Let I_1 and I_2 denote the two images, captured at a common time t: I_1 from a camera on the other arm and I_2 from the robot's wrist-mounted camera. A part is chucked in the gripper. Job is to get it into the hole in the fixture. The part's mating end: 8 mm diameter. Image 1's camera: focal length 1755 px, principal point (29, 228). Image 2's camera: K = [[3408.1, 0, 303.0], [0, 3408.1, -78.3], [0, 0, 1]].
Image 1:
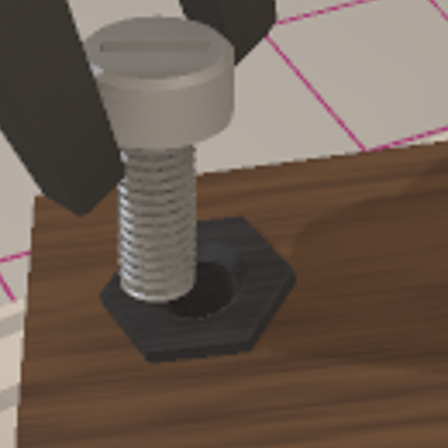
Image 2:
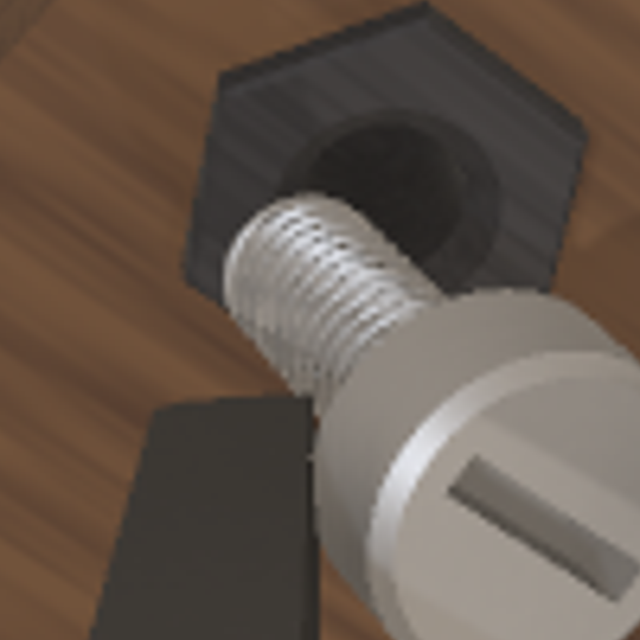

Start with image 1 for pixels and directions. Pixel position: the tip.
(157, 282)
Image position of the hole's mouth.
(195, 279)
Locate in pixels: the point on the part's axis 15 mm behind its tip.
(155, 156)
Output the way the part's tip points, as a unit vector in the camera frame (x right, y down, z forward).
[0.05, 0.85, 0.53]
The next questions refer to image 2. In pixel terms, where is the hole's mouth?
(387, 213)
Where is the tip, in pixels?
(297, 268)
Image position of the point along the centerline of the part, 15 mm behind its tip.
(425, 402)
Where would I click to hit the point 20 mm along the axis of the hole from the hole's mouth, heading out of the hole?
(444, 428)
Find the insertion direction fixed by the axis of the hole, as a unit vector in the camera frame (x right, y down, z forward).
[-0.10, -0.39, 0.92]
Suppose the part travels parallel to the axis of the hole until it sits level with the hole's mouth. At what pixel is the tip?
(288, 227)
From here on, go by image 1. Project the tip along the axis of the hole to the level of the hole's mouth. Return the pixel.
(164, 308)
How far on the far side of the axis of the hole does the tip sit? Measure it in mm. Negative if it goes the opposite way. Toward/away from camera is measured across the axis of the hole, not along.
-2.9
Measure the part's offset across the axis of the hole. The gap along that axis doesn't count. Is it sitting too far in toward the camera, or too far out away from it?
Too far in toward the camera
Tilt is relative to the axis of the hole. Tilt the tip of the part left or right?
Right
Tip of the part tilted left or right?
Left
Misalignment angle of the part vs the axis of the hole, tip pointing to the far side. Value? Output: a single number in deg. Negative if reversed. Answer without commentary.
-11
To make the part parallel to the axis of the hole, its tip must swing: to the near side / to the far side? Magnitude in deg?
11 deg to the far side
